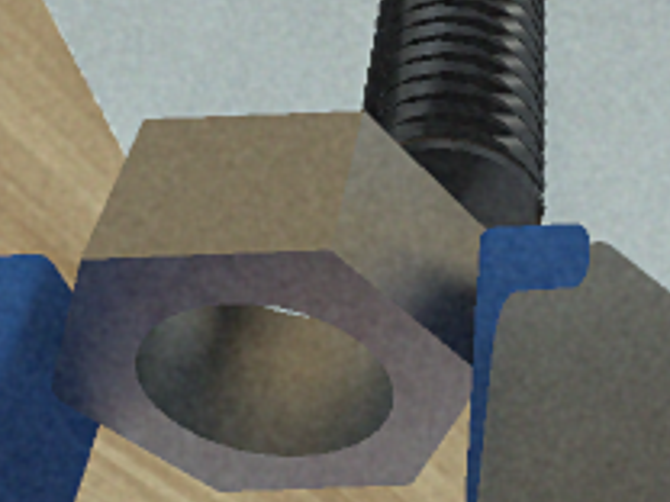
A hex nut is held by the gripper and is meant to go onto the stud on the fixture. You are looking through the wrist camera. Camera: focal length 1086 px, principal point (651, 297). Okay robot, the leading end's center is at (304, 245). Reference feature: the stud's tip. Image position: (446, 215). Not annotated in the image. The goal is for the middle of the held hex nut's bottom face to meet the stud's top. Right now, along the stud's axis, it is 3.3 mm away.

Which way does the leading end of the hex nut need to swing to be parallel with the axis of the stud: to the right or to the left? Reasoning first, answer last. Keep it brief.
Leading end at (304, 245)
10 mm back along its center line: (268, 383)
If it were straight, that would be at (276, 386)
The difference has a component of 8.3 px to the left
At about 20.57 px/mm, that's 8.3 / 20.57 = 0.4 mm
Its back end leans asin(0.4 / 10) = 2° that way, so its leading end points to the right
Final answer: Left
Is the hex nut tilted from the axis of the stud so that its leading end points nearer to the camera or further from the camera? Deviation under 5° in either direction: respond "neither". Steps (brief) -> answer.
Leading end at (304, 245)
10 mm back along its center line: (268, 383)
If it were straight, that would be at (276, 386)
The difference has a component of 2.2 px nearer to the camera
At about 11.32 px/mm, that's 2.2 / 11.32 = 0.2 mm
Its back end leans asin(0.2 / 10) = 1° that way, so its leading end points further from the camera
Final answer: neither
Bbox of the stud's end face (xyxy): [349, 144, 542, 278]
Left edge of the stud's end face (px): (349, 201)
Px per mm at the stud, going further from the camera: 11.7
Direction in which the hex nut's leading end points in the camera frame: [-0.03, -0.74, 0.67]
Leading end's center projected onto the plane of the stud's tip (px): (312, 204)
